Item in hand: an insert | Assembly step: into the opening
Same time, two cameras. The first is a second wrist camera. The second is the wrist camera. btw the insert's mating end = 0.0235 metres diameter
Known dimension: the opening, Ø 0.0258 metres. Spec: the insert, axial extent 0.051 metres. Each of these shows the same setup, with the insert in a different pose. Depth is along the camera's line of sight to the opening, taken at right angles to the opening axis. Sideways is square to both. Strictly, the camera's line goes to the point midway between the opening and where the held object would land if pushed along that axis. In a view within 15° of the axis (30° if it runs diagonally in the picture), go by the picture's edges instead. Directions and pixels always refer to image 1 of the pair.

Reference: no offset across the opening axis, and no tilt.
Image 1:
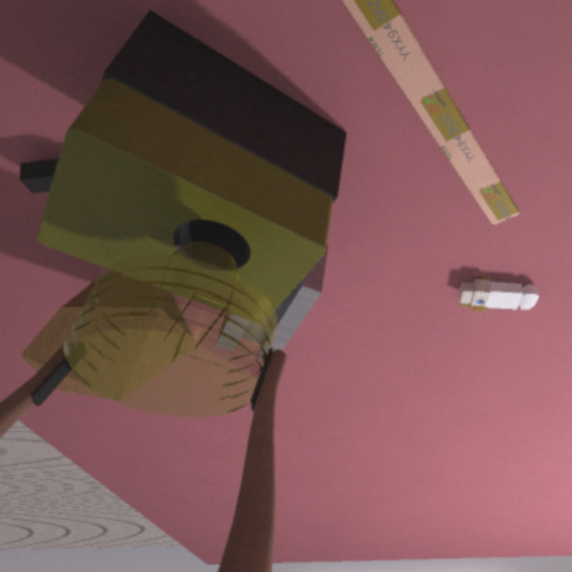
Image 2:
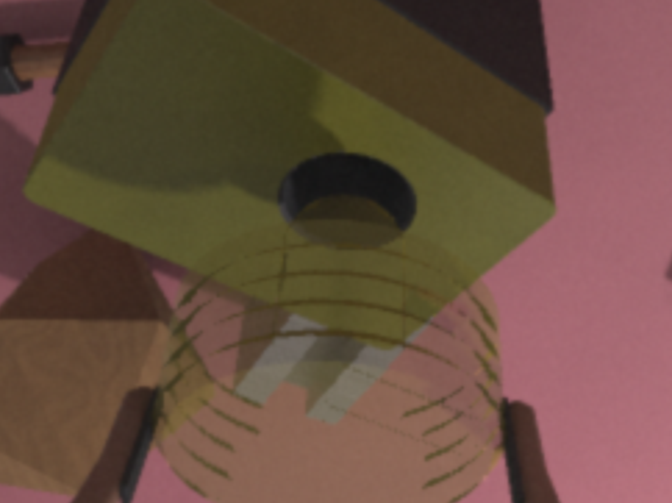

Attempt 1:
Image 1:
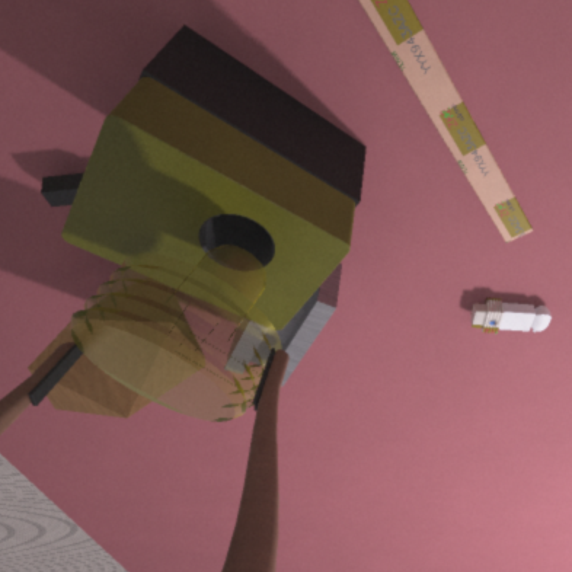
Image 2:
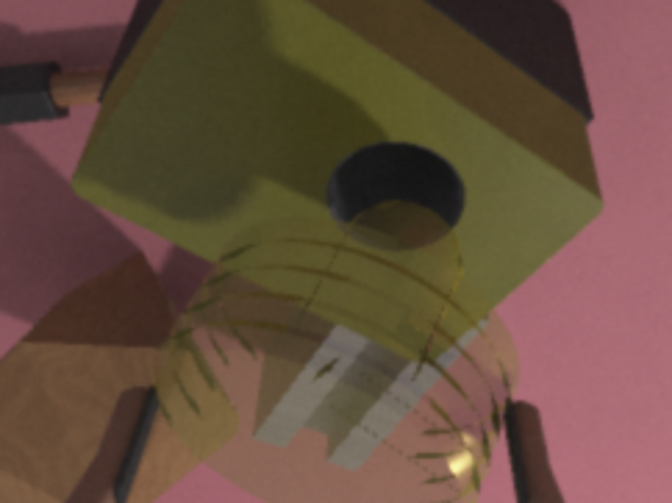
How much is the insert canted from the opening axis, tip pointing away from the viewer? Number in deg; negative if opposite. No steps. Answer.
-16
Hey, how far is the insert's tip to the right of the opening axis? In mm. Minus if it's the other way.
4
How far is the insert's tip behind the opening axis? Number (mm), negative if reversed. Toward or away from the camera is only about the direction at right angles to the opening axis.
0
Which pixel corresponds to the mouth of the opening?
[237, 243]
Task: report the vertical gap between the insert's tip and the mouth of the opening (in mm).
9 mm

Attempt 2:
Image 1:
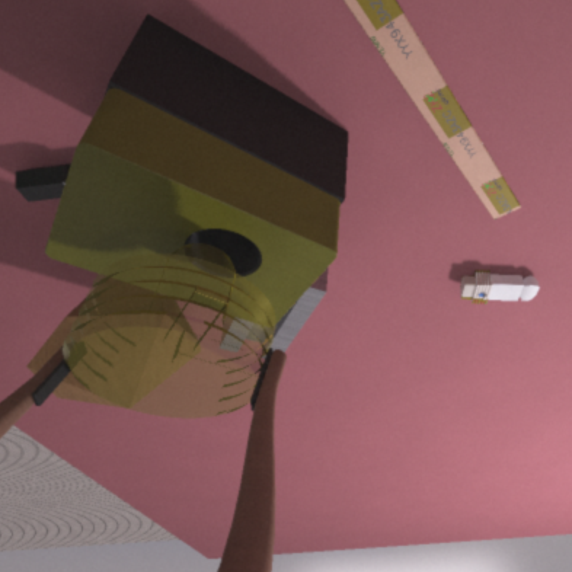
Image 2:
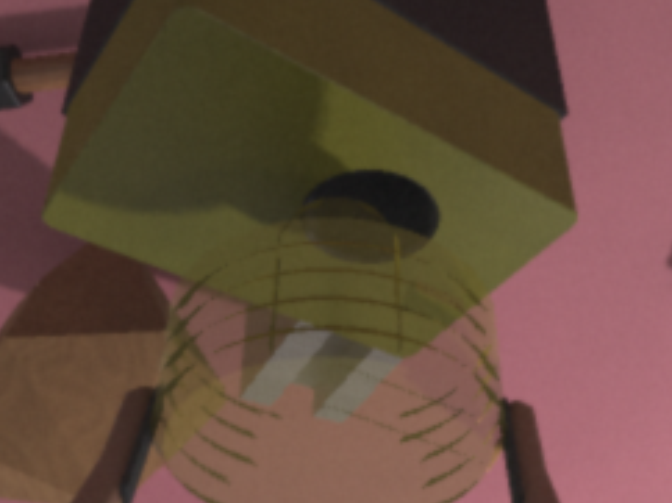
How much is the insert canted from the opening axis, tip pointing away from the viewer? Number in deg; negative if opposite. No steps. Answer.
2
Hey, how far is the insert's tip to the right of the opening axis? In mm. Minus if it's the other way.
-6
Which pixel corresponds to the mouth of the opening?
[224, 254]
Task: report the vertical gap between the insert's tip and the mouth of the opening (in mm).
4 mm

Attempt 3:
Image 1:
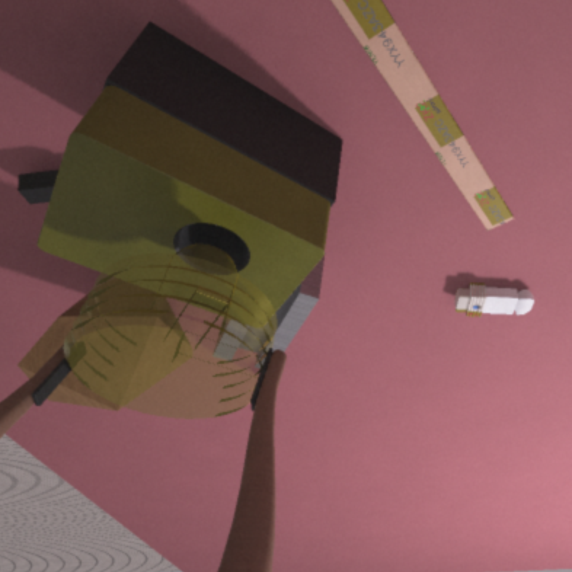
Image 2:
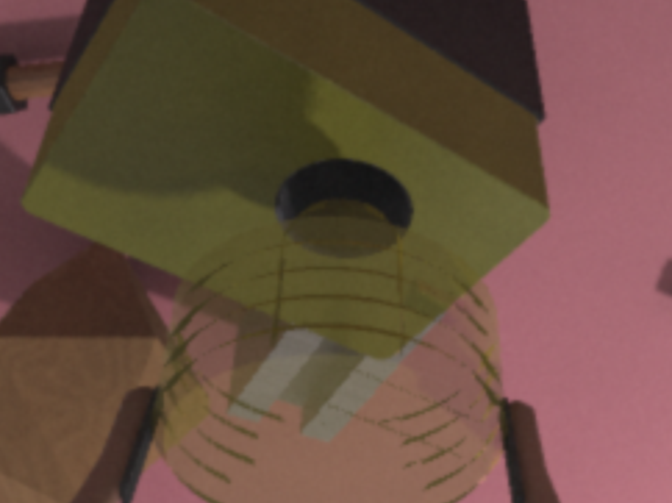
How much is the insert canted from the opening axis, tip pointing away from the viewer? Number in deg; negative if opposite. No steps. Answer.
0
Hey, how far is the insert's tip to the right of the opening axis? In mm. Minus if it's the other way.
0
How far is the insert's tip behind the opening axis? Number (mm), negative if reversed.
-1
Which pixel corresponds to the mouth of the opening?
[212, 250]
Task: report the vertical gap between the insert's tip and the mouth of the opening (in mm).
7 mm

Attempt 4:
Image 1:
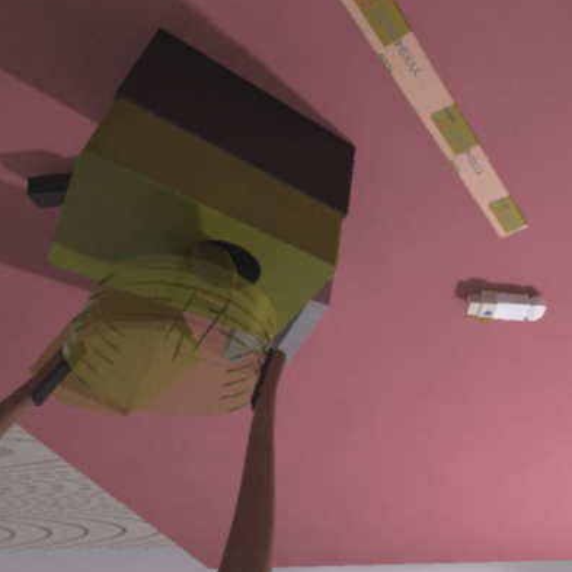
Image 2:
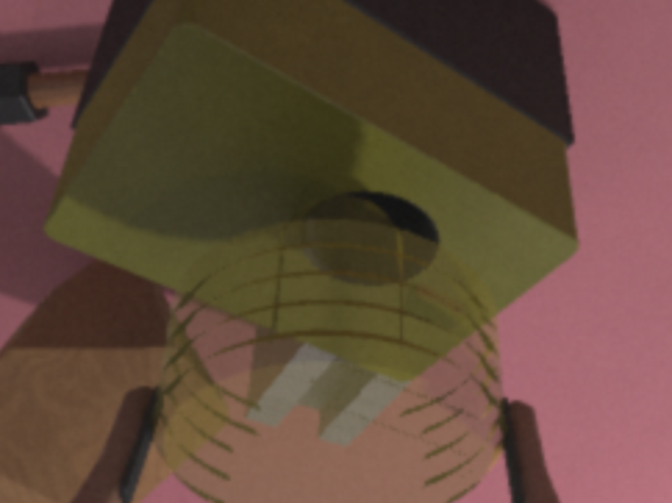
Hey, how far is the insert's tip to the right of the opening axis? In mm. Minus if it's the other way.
-6
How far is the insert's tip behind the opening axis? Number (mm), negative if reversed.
-1
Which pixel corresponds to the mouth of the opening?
[223, 266]
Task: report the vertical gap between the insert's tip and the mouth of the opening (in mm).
0 mm

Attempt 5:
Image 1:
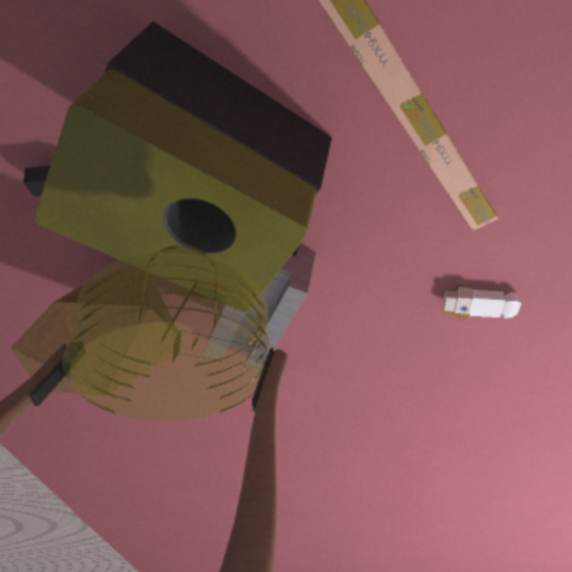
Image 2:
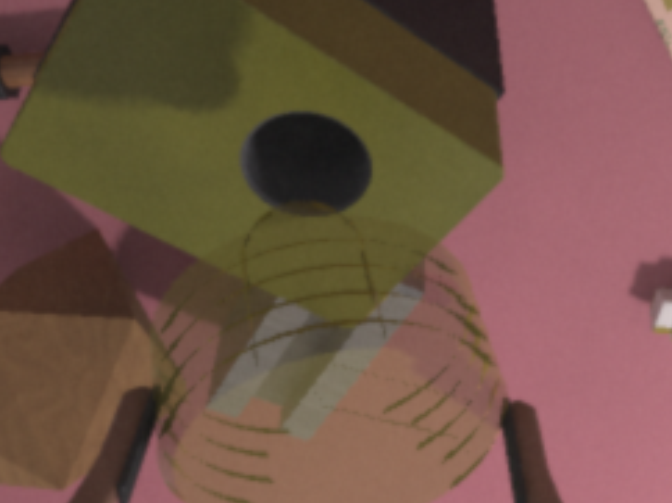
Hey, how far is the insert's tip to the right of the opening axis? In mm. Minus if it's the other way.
0
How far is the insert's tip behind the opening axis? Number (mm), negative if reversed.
0
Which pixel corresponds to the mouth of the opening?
[200, 227]
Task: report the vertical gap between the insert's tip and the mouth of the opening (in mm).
23 mm
